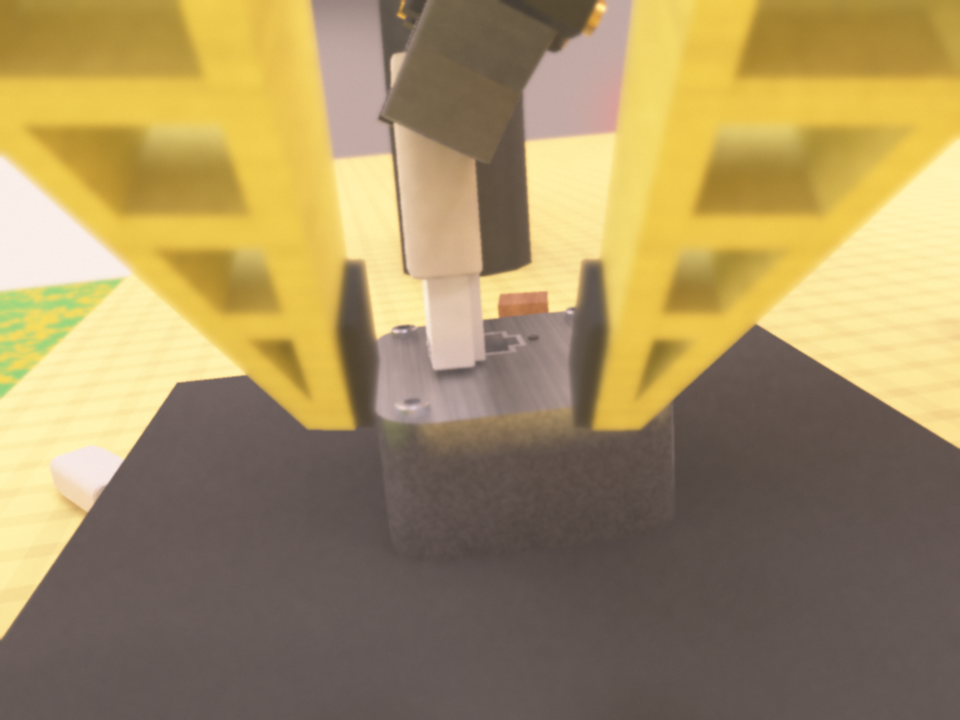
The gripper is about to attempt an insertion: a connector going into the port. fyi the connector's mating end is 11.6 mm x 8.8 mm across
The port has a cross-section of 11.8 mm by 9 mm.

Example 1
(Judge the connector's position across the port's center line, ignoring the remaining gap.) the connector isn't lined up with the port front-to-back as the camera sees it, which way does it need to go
back, away from the camera

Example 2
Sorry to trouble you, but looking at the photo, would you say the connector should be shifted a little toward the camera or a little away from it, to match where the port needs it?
away

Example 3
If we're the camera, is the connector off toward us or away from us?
toward us

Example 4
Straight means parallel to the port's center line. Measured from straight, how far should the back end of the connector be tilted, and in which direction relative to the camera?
3°, toward the camera

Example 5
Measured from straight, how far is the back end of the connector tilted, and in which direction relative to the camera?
3°, away from the camera

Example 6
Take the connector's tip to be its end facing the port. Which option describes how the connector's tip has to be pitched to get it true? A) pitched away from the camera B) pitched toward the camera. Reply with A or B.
A

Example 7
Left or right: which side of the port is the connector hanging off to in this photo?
left

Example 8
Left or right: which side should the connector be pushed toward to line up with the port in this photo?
right
